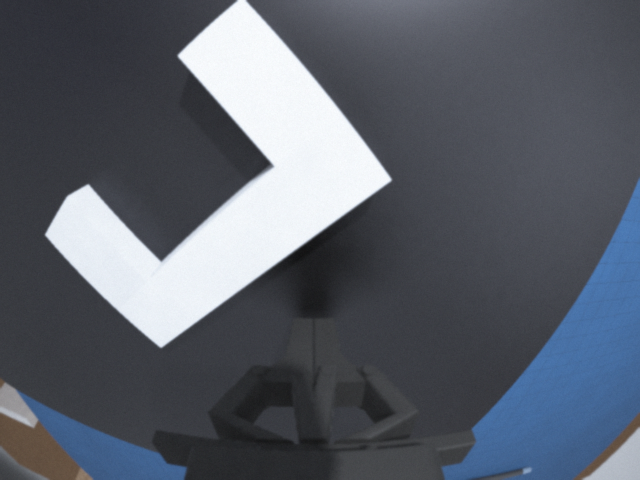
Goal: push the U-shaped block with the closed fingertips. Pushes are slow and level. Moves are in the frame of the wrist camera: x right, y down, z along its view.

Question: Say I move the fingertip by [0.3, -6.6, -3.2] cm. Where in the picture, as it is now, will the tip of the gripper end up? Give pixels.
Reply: [320, 173]

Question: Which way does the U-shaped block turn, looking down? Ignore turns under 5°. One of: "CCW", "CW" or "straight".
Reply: CCW
